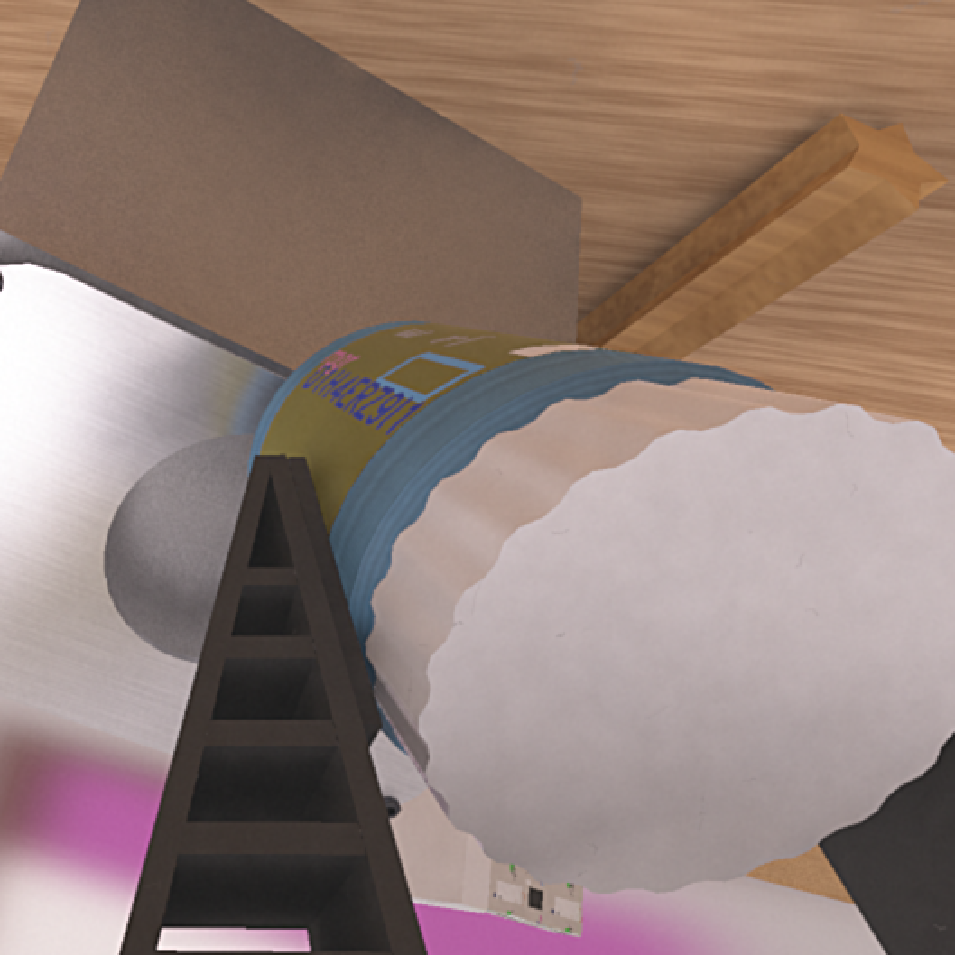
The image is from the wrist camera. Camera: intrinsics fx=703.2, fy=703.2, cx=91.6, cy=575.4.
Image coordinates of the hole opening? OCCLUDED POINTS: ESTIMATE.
(232, 559)

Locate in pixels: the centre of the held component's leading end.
(381, 463)

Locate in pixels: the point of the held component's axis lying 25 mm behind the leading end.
(450, 511)

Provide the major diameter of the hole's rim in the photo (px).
262

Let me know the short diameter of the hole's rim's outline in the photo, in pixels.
225

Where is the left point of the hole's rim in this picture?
(103, 560)

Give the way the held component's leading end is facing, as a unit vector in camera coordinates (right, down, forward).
[0.02, -0.40, 0.92]

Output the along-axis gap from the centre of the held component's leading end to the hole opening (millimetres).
2.9

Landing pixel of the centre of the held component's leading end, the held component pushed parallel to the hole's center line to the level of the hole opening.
(375, 457)

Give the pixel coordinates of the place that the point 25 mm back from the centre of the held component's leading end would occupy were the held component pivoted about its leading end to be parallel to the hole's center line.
(452, 526)

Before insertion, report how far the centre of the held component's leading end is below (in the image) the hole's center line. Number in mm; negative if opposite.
-18.9

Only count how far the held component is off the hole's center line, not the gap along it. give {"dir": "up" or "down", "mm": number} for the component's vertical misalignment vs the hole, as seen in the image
{"dir": "up", "mm": 18.9}

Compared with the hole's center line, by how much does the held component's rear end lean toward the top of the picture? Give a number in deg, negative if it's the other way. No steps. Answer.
5

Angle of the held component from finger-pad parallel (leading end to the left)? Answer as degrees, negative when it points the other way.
0

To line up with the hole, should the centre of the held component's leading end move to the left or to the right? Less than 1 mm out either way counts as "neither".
Left

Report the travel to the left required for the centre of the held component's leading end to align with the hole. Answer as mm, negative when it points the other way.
22.0

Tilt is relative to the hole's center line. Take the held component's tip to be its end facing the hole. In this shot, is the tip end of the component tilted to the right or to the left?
It's tilted to the right.

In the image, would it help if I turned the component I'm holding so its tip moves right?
No
